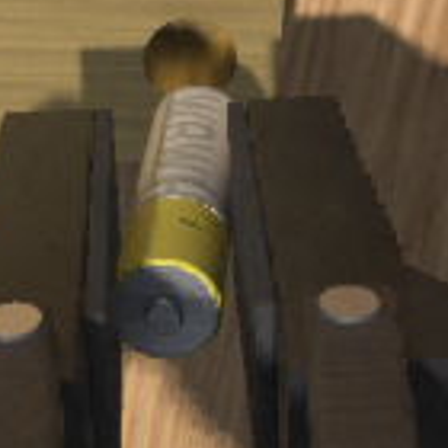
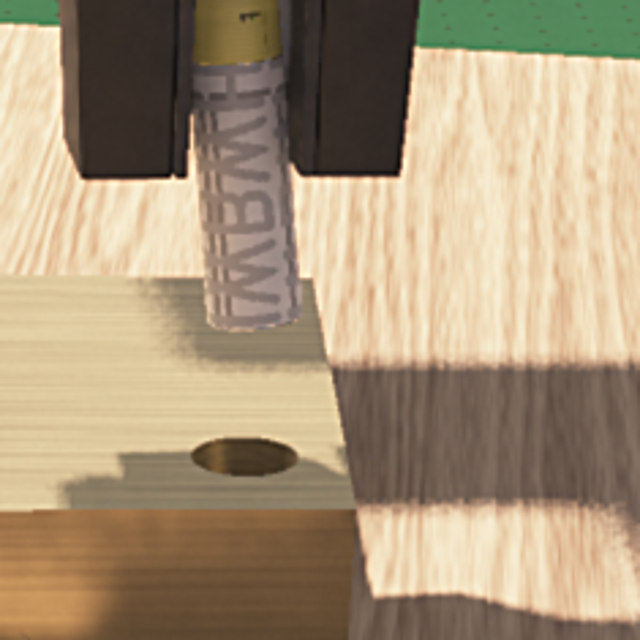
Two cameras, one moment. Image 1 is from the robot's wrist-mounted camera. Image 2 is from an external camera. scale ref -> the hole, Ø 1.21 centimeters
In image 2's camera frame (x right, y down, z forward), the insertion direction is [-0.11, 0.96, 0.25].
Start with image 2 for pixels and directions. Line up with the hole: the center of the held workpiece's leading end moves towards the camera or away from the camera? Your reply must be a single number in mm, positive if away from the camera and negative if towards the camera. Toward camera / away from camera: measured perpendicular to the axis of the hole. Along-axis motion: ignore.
0.1

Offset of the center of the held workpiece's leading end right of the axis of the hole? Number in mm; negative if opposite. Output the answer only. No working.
0.3

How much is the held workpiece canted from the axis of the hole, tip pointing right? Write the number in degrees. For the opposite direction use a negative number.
7.2

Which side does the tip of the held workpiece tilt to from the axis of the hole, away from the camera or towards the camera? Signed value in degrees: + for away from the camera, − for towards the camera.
-6.5
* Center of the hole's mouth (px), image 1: (190, 60)
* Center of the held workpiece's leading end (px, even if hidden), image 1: (197, 126)
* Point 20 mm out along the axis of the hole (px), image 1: (196, 139)
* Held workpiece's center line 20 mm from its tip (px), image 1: (184, 198)
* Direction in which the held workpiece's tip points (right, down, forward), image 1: [0.08, -0.36, 0.93]
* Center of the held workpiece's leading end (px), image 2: (255, 319)
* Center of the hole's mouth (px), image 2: (245, 456)
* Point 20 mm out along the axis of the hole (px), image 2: (254, 291)
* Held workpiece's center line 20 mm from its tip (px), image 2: (242, 147)
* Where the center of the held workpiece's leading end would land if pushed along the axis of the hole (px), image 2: (247, 456)
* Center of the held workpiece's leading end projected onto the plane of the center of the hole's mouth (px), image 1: (192, 61)

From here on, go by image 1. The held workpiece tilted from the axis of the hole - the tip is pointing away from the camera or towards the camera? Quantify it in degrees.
7.8° away

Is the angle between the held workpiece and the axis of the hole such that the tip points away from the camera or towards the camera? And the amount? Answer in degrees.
7.8° away

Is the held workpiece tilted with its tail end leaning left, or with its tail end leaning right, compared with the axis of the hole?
Left

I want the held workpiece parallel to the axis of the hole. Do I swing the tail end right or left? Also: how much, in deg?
5.9° right
